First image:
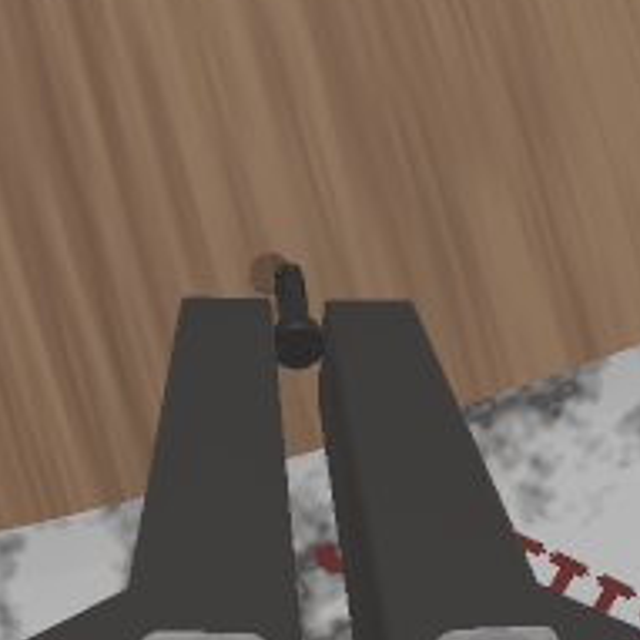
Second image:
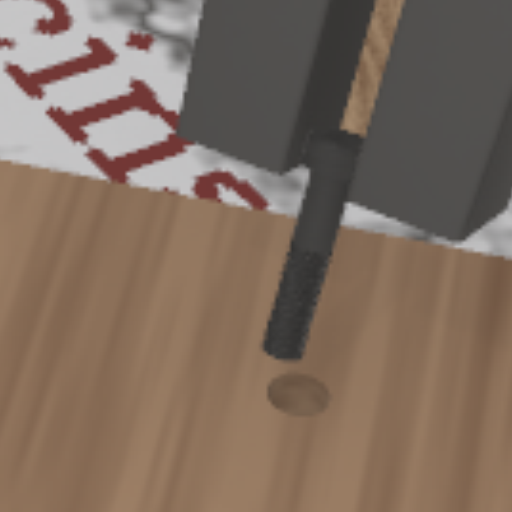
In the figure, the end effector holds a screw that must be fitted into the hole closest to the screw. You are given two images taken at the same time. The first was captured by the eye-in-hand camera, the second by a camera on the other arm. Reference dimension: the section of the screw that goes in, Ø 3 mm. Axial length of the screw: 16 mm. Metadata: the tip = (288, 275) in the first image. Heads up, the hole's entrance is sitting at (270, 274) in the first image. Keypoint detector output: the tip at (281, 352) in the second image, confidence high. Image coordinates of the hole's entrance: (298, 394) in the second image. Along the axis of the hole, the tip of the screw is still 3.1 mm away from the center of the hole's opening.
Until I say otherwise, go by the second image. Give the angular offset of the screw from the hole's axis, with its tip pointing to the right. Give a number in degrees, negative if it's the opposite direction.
-6

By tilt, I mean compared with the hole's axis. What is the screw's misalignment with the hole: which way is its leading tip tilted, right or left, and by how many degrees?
Left, 6 degrees

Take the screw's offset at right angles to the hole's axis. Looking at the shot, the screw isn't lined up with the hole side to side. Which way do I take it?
Right

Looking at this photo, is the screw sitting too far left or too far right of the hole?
It's sitting too far left.

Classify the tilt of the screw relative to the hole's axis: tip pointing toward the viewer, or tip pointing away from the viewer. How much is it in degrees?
toward, 20°

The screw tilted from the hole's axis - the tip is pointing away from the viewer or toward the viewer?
toward

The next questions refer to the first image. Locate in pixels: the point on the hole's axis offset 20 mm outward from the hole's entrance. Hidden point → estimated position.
(277, 285)

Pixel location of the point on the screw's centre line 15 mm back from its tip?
(297, 343)

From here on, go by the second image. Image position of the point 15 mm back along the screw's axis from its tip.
(338, 152)

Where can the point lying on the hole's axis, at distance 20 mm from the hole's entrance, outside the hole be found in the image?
(337, 170)

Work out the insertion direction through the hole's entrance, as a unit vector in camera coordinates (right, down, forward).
[-0.03, 0.78, 0.63]

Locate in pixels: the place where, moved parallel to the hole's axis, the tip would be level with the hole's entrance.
(276, 385)

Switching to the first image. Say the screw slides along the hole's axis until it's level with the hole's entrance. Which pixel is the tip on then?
(287, 274)
